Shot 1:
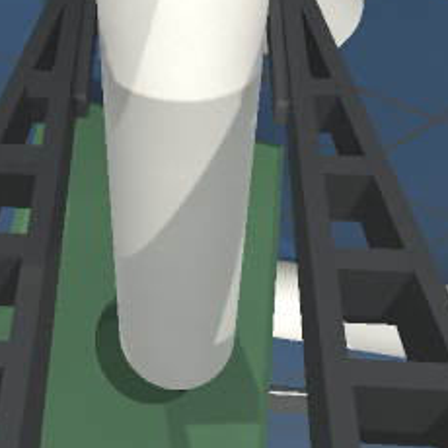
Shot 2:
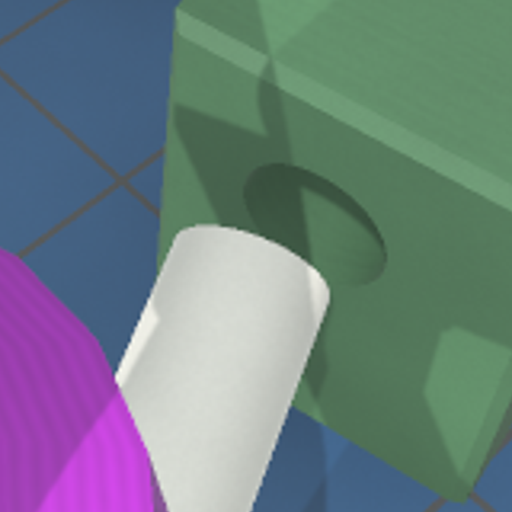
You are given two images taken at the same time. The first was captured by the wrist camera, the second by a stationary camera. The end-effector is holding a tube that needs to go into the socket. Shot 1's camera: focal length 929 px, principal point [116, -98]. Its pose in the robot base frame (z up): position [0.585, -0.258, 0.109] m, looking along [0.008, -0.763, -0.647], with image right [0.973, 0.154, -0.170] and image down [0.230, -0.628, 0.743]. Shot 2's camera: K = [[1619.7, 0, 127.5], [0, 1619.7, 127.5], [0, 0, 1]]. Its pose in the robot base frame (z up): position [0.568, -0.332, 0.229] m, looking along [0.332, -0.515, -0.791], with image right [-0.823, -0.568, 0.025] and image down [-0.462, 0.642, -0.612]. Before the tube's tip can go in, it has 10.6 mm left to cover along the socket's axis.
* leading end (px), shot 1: [176, 330]
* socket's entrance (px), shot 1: [150, 342]
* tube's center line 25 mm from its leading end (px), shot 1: [177, 259]
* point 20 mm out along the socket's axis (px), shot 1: [171, 311]
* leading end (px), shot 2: [251, 271]
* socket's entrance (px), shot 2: [313, 225]
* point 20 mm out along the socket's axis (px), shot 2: [230, 335]
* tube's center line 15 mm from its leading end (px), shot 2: [209, 374]
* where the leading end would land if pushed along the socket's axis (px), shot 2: [294, 215]
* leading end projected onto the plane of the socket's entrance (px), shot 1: [165, 345]
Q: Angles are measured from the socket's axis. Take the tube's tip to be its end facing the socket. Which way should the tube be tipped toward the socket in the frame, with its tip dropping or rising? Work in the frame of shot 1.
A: rising
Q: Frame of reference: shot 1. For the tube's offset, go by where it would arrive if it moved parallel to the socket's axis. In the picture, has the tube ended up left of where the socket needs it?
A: No
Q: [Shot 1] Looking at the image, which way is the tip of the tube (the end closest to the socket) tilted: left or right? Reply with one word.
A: right
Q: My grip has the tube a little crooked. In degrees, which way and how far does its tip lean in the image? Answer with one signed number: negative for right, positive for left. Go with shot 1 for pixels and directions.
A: -11°
